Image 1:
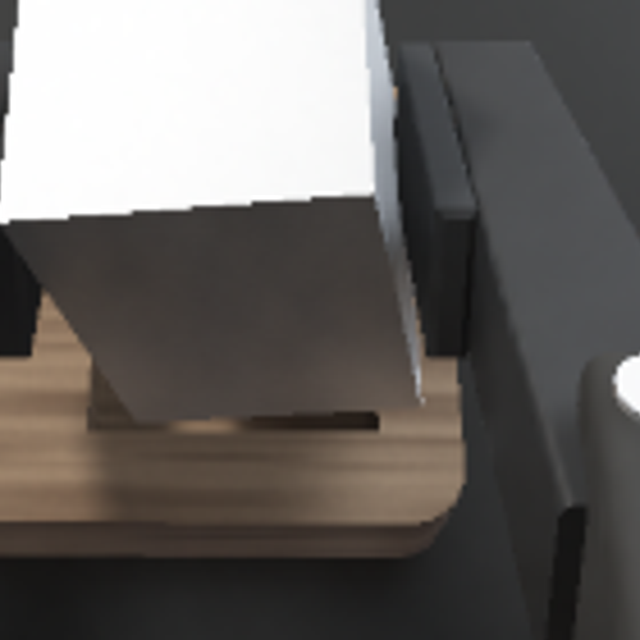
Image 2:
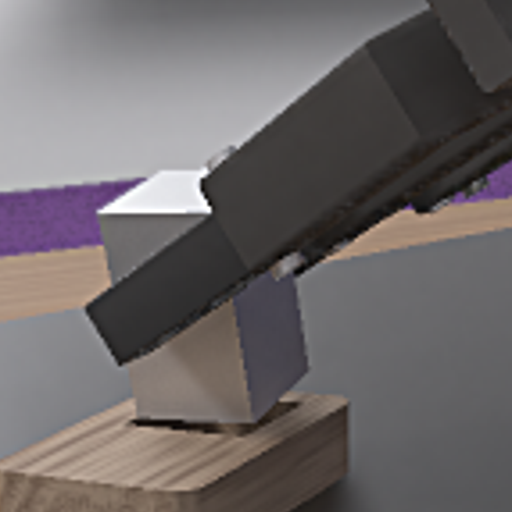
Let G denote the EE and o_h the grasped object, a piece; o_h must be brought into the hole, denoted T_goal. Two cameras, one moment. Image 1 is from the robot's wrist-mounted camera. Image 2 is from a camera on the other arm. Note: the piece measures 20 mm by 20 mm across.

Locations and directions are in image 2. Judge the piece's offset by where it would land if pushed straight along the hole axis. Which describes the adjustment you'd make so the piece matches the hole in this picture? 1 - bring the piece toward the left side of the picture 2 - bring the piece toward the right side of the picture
1
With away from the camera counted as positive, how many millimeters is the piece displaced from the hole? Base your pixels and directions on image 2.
2.7 mm
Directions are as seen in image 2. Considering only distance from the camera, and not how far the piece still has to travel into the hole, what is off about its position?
It is too far from the camera
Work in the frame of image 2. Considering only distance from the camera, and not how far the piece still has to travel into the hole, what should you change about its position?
Move it closer to the camera
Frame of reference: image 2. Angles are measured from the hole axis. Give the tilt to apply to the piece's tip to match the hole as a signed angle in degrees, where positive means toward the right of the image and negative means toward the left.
-7°
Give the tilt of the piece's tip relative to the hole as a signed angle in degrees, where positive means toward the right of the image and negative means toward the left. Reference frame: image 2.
+7°
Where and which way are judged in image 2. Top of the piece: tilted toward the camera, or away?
Toward
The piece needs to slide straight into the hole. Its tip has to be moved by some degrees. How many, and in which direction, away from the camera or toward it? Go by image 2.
8 degrees, toward the camera.
